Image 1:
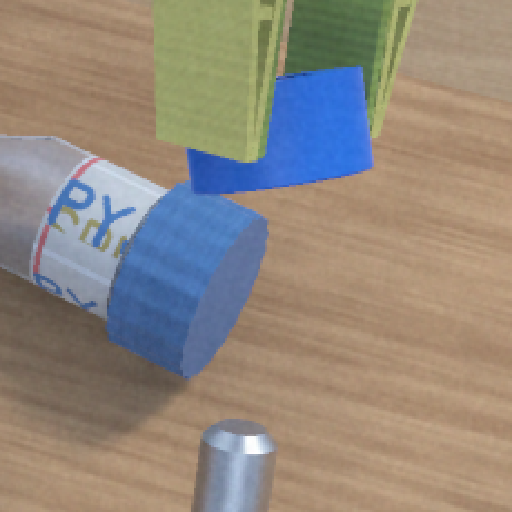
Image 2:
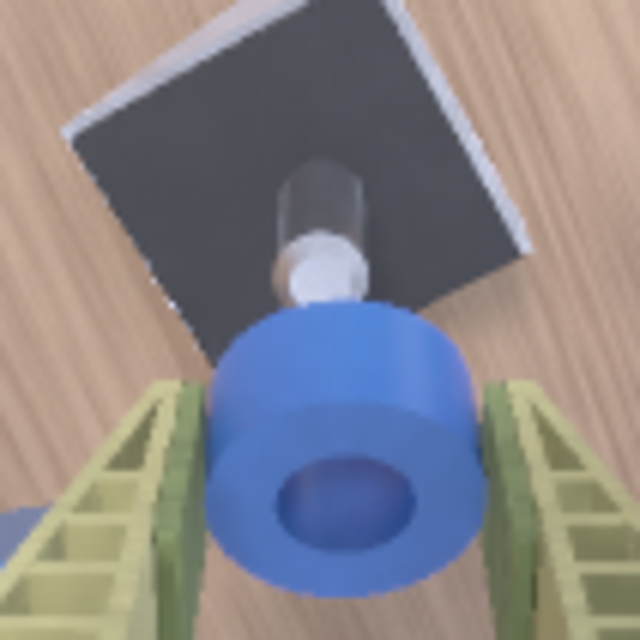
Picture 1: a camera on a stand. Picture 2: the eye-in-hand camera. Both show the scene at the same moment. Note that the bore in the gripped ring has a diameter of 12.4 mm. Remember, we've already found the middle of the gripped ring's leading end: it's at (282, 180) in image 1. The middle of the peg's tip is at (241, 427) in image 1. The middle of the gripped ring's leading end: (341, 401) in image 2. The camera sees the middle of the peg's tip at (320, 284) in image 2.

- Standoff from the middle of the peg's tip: 37.2 mm
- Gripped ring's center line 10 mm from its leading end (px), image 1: (272, 106)

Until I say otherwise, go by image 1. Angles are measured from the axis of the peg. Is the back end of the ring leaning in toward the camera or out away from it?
away

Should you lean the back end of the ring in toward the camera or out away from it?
toward
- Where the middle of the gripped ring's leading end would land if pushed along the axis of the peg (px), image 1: (245, 434)
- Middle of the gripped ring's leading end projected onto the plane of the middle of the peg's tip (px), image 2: (339, 266)

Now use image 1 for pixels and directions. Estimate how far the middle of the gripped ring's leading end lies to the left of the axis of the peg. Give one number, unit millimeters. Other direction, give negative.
-0.7

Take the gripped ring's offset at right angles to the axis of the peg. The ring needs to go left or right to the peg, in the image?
Left
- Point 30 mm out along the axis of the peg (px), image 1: (270, 225)

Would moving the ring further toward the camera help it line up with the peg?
No

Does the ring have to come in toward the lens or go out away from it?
out
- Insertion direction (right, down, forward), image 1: [-0.11, 0.93, 0.35]
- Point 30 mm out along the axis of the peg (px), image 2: (318, 390)
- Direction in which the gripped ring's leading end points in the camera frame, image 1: [0.15, 0.97, 0.19]

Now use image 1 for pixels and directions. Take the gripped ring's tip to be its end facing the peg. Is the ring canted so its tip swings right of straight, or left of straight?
Right

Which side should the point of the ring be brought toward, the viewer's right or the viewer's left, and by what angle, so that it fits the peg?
The viewer's left, 16°
